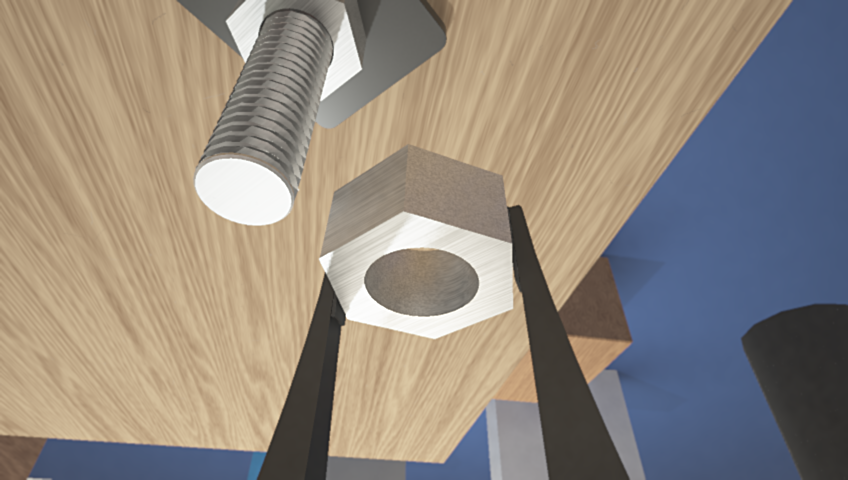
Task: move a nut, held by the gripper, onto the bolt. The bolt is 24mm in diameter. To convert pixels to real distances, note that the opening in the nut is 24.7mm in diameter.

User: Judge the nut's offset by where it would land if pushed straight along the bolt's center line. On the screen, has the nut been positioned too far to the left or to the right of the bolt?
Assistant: It has been positioned too far to the right.

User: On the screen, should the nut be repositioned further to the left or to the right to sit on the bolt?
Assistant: It should be repositioned further to the left.

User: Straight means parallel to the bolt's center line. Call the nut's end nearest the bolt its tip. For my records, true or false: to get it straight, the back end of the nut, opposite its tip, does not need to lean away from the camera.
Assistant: False

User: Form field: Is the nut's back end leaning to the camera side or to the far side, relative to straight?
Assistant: The back end leans 2° to the camera side.
